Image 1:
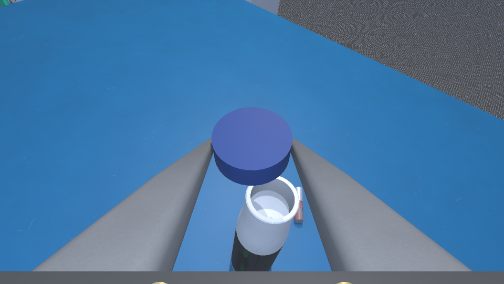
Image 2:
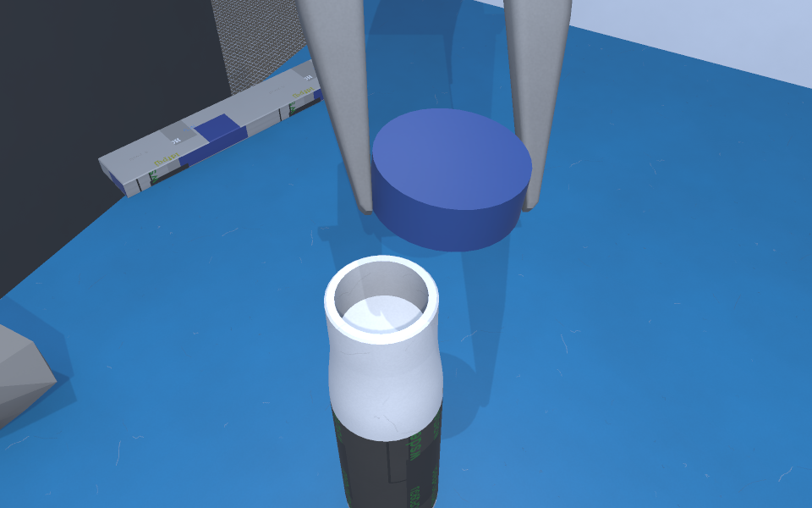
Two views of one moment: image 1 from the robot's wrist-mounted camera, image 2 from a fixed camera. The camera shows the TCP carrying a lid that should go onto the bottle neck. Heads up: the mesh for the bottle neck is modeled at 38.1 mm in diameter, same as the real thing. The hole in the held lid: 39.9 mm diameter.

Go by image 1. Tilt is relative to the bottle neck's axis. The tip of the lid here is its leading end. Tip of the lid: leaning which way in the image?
Right

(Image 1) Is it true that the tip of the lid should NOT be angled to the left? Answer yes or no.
no

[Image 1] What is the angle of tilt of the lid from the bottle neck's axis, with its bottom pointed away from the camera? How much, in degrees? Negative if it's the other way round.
+1.9

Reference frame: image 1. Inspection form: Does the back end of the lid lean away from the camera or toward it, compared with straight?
The back end leans 1.9° toward the camera.

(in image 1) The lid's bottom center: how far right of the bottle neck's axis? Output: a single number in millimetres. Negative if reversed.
-20

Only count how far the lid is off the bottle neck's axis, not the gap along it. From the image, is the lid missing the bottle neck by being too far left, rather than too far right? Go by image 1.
Yes
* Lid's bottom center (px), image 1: [251, 152]
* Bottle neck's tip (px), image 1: [272, 197]
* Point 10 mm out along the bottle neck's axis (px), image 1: [275, 190]
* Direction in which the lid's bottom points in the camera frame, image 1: [0.00, 0.62, 0.79]
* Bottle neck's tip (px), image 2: [381, 296]
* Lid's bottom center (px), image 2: [445, 198]
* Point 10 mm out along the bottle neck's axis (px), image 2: [380, 276]
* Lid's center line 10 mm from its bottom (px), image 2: [449, 170]
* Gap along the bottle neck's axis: 45 mm
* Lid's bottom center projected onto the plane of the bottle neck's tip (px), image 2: [440, 298]
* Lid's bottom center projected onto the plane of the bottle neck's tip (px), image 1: [245, 191]

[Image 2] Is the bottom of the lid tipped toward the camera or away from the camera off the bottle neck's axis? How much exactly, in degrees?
1.2° toward
